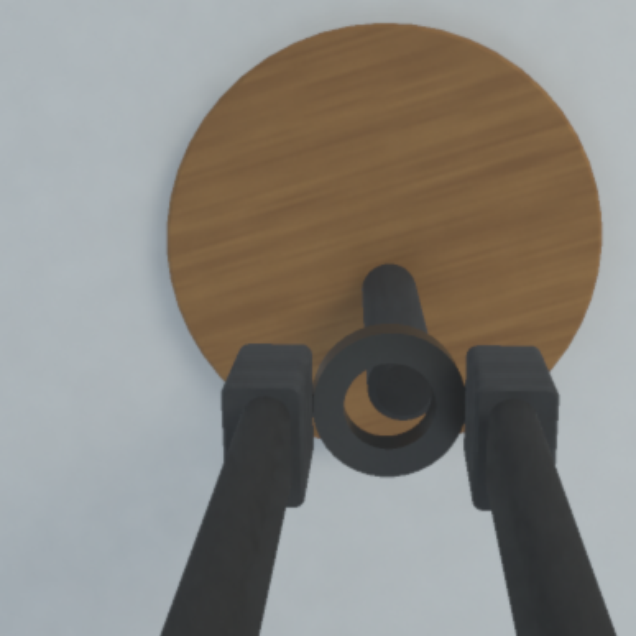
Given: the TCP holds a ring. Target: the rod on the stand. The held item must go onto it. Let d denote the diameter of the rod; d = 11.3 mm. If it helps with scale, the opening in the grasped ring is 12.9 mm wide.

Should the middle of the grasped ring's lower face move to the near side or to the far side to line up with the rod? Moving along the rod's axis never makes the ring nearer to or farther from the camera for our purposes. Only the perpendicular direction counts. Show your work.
Leading end at (387, 394), rod at (404, 390)
Gap along the axis ≈ 8.7 mm
Pushed straight on, it lands at (385, 373)
Its miss has a component of 19.1 px to the near side
Scale that way ≈ 6.13 px/mm
Offset = 19.1 / 6.13 = 3.1 mm
=> Far side
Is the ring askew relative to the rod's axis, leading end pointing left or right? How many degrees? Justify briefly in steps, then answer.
Leading end at (387, 394)
10 mm back along its center line: (393, 422)
If it were straight, that would be at (390, 422)
The difference has a component of 3.4 px right
At about 7.45 px/mm, that's 3.4 / 7.45 = 0.5 mm
Its back end leans asin(0.5 / 10) = 3° that way, so its leading end points left
=> 3° left
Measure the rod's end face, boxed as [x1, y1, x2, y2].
[376, 364, 431, 415]
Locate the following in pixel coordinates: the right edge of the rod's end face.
(431, 386)
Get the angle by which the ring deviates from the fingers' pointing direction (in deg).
5
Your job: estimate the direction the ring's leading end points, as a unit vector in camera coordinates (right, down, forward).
[-0.04, -0.28, 0.96]
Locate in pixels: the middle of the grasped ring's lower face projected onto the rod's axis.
(407, 412)
